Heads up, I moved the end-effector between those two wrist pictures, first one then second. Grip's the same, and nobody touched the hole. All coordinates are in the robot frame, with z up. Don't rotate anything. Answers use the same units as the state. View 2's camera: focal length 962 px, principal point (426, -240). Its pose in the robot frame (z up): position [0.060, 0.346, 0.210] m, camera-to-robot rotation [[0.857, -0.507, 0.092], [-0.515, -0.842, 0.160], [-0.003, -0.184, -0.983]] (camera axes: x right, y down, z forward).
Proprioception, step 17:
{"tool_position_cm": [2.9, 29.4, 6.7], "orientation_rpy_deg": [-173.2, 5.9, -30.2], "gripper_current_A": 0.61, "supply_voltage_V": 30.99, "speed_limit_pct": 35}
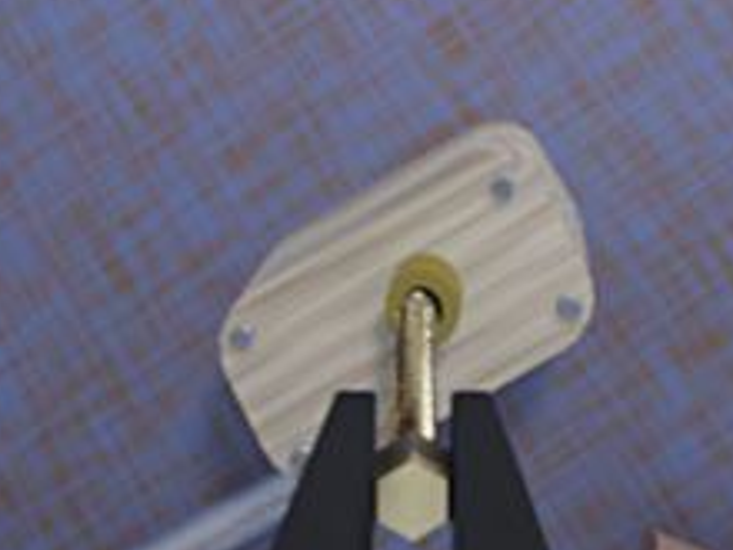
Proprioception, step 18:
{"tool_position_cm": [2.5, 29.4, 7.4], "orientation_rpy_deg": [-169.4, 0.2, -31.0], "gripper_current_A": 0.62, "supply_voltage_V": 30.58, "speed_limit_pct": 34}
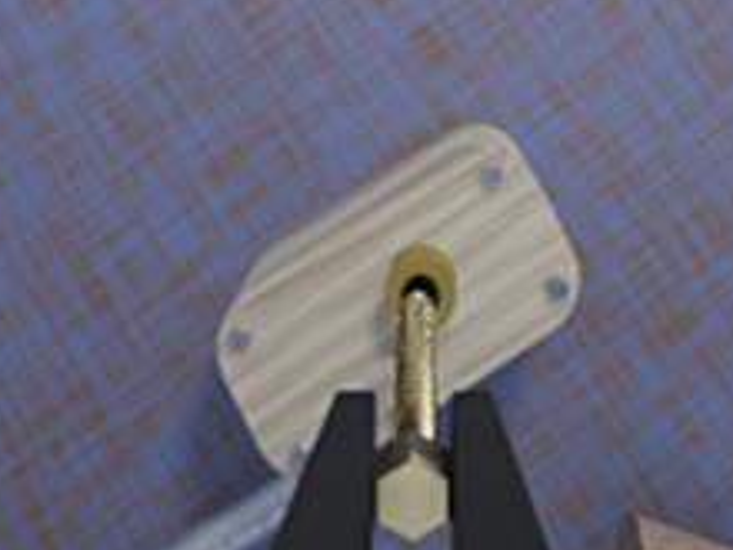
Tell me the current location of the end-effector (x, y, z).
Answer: [2.5, 29.4, 7.4]

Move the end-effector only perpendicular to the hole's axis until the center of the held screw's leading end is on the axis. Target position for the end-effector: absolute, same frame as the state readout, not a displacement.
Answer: [2.5, 29.3, 7.4]

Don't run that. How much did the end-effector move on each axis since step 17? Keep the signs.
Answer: [-0.4, 0.0, 0.7]

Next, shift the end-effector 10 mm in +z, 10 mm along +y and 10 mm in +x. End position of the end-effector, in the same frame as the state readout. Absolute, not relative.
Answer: [3.5, 30.4, 8.4]
